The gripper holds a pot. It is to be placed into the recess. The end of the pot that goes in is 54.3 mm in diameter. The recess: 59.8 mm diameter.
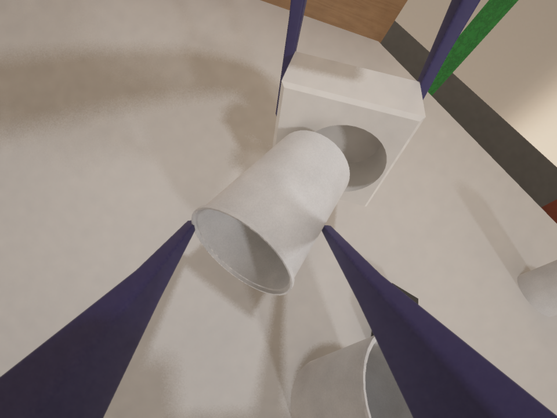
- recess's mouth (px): (340, 162)
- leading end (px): (311, 167)
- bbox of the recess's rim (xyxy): [298, 125, 386, 191]
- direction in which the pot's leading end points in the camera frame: [0.52, -0.63, 0.57]
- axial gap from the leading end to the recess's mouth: 9.7 mm
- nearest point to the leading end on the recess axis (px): (339, 171)
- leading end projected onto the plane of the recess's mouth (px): (313, 158)
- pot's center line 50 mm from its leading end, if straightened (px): (297, 226)
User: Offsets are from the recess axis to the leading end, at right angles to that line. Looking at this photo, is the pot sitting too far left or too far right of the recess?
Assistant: It's sitting too far left.
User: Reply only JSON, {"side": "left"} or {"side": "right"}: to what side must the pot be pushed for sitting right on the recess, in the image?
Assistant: {"side": "right"}
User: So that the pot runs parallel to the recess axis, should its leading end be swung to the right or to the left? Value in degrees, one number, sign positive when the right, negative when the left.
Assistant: -18.1
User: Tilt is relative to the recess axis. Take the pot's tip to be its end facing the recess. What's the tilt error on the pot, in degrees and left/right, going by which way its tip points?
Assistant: 18.1° right
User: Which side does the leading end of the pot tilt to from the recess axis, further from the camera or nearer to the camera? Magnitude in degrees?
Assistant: further, 3.7 degrees
